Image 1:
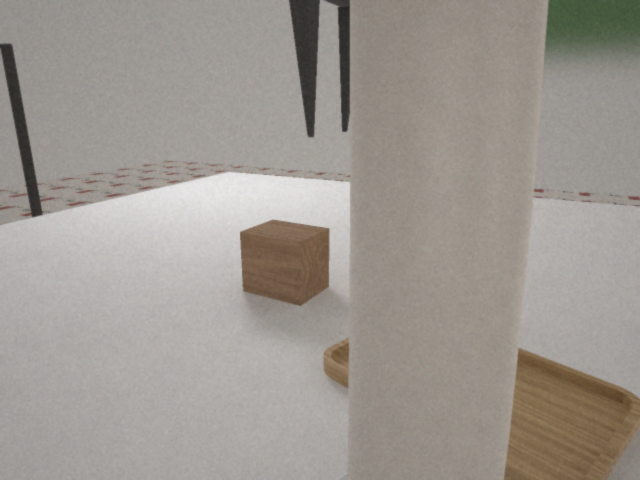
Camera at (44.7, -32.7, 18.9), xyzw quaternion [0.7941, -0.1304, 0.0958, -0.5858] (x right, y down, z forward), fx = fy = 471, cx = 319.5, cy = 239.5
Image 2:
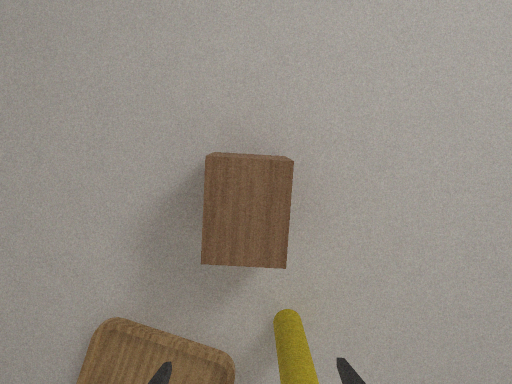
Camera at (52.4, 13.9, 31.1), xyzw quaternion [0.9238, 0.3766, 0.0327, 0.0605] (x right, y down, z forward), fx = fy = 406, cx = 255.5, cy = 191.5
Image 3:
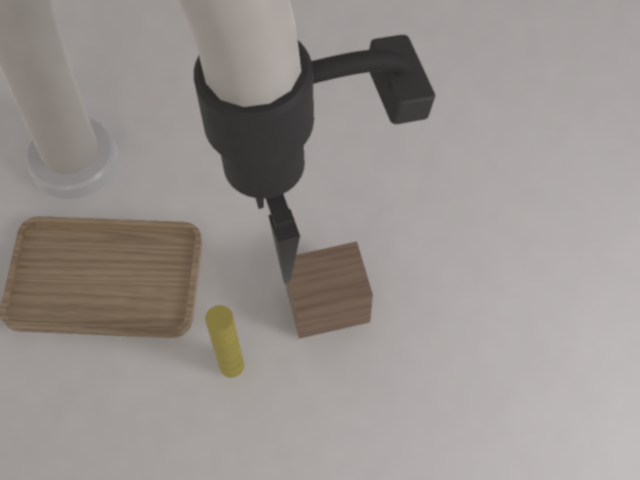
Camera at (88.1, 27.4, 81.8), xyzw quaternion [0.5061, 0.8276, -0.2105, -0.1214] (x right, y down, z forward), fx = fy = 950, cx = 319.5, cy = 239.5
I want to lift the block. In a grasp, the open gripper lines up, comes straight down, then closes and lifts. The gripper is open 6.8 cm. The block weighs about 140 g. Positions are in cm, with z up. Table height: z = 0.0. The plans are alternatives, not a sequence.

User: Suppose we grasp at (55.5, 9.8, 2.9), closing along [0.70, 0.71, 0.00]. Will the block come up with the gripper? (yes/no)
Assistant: yes

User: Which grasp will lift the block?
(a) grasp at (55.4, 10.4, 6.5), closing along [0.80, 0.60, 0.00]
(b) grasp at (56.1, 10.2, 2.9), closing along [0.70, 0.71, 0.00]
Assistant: (b)

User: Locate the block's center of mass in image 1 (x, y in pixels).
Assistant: (285, 260)

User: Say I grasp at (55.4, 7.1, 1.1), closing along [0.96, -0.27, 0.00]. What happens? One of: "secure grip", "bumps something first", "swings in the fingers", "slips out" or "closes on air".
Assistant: slips out

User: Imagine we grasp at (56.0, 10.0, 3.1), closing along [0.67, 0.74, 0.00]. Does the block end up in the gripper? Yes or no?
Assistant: Yes

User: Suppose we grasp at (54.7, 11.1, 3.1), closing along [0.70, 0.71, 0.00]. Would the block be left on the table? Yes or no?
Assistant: No
